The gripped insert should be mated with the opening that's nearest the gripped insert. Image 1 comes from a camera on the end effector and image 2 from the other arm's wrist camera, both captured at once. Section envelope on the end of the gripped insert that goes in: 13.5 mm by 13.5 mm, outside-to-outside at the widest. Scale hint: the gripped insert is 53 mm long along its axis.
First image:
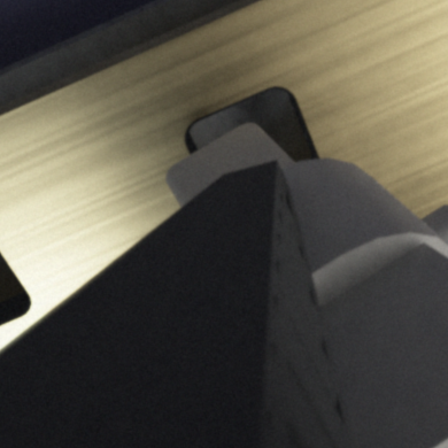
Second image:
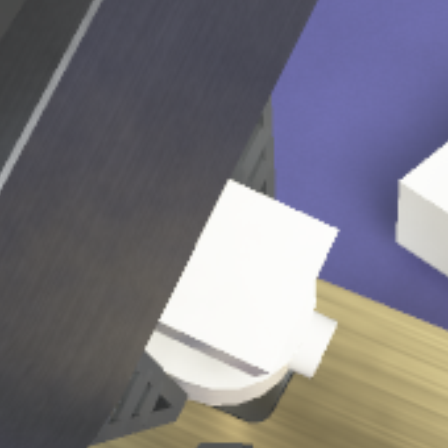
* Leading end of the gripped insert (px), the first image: (227, 183)
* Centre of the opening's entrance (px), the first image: (256, 157)
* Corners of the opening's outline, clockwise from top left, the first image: (181, 129), (286, 84), (325, 183), (228, 225)
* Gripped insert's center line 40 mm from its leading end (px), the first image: (389, 383)
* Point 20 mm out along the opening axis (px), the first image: (274, 212)
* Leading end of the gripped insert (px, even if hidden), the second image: (208, 337)
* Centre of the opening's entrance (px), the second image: (239, 363)
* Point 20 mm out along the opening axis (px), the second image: (232, 294)
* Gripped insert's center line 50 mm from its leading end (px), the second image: (215, 264)
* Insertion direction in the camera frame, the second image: [0.01, 0.55, 0.84]
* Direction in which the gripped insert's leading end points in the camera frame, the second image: [-0.08, 0.24, 0.97]
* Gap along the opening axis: 5 mm
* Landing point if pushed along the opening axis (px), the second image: (210, 352)
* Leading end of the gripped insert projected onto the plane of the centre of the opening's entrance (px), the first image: (224, 172)
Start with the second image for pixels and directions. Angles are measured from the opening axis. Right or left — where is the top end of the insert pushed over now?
It is pushed over to the right.
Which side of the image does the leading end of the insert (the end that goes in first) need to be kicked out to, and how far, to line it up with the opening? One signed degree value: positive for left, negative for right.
-2°
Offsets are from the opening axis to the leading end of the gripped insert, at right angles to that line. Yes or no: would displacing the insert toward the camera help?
Yes
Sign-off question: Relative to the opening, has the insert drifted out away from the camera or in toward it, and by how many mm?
Out away from the camera, 2 mm
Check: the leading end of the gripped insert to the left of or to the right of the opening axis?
Left
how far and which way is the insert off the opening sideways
4 mm left
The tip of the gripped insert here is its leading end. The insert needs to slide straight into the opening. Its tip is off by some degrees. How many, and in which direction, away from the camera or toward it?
20 degrees, away from the camera.
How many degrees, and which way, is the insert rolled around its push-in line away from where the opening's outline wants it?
2° counterclockwise.
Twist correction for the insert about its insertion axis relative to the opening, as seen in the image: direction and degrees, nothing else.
clockwise 2°
